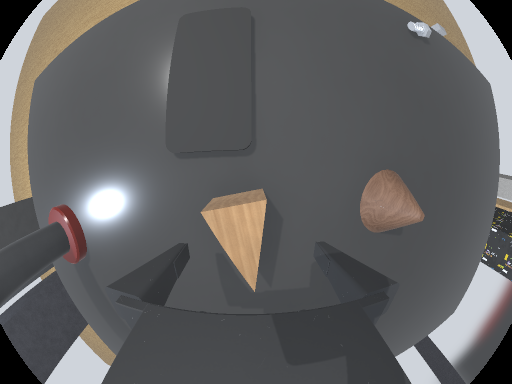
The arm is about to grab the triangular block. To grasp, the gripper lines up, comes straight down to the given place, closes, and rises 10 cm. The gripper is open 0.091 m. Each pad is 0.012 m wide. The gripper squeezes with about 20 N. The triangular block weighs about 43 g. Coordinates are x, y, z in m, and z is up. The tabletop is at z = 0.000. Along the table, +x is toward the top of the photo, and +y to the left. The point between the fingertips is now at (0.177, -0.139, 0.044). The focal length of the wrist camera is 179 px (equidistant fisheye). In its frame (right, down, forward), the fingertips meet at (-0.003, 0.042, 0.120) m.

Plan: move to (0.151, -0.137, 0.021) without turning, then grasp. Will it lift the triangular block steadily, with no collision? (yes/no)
yes
